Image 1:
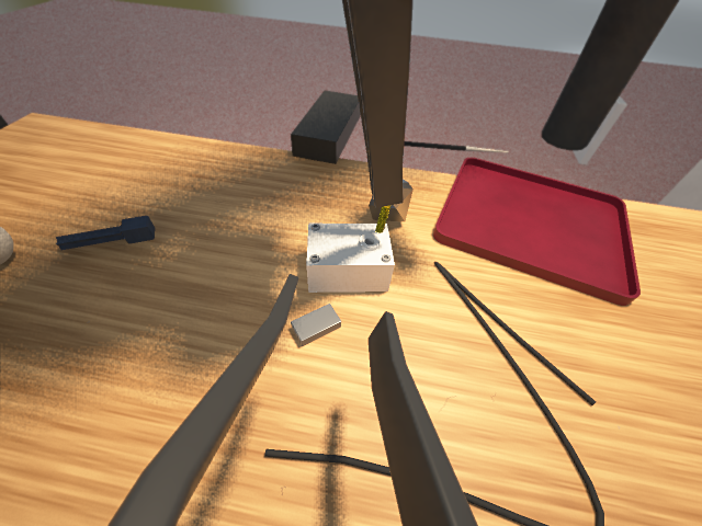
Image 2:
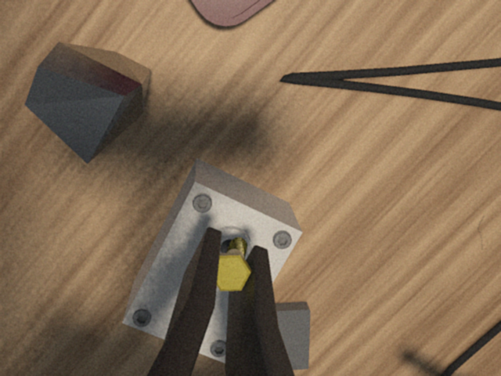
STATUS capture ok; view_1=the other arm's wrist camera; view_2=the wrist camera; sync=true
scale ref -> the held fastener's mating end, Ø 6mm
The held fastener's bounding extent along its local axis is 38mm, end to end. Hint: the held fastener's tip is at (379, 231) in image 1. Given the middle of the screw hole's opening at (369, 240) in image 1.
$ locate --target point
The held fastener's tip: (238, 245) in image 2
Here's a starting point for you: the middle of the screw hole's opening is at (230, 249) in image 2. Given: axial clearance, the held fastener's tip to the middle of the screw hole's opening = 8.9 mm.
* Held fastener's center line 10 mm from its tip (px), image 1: (382, 218)
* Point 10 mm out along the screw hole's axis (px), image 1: (370, 230)
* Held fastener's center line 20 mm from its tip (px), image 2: (234, 258)
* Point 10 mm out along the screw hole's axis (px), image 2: (231, 262)
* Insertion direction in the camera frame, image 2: [-0.08, -0.31, 0.95]
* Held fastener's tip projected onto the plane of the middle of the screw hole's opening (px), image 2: (237, 234)
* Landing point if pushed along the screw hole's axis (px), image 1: (377, 239)

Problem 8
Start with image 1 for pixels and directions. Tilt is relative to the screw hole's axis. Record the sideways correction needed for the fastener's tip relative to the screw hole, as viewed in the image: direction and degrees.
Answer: Right, 6°

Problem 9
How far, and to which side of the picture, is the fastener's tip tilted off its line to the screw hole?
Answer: 6° to the left

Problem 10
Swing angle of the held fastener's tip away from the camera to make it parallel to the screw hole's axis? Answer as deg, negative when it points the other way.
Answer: 14

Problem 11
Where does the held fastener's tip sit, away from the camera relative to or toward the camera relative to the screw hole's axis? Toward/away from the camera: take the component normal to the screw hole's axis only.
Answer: Away

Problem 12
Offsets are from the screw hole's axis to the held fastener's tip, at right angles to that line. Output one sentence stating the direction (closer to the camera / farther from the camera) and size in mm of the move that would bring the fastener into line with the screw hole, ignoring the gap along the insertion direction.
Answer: Move it 2 mm closer to the camera.

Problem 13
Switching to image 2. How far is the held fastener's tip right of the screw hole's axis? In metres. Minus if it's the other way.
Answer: 0.003

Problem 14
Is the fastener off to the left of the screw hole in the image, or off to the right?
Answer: It's off to the right.
